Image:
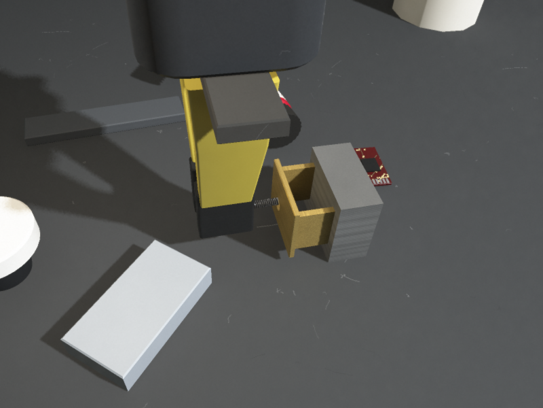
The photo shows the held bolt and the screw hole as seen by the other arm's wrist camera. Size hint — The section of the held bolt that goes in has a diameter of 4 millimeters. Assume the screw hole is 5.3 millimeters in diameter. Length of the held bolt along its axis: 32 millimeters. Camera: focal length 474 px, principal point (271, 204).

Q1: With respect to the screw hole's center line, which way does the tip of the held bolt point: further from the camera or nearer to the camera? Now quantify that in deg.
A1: Unclear from this view: probably between 15° nearer and 14° further. I'd look again from closer, or from another side.

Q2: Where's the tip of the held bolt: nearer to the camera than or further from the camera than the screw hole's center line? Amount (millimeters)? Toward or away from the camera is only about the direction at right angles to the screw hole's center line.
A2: Hard to tell from this view: probably between 5.0 mm nearer and 5.0 mm further. I'd look again from closer, or from another side.
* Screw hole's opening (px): (277, 203)
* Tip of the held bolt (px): (278, 201)
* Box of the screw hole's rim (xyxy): [276, 198, 279, 209]
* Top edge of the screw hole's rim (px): (277, 198)
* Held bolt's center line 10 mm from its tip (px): (257, 204)
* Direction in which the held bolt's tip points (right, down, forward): [0.97, -0.16, 0.19]

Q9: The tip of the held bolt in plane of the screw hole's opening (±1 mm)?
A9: Yes
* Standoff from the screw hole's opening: 0.2 mm
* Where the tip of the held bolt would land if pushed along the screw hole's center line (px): (278, 201)
